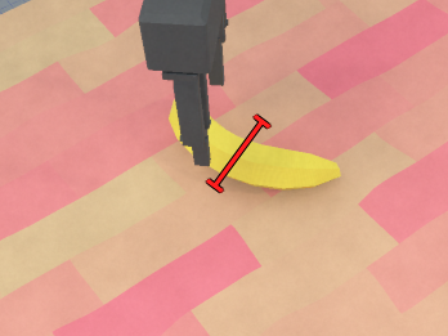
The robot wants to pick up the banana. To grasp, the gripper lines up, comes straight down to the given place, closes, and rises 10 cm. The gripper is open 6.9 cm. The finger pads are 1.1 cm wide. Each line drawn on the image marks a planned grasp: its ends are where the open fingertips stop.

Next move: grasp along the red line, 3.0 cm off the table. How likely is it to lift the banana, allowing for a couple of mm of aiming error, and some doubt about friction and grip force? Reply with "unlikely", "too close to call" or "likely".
unlikely
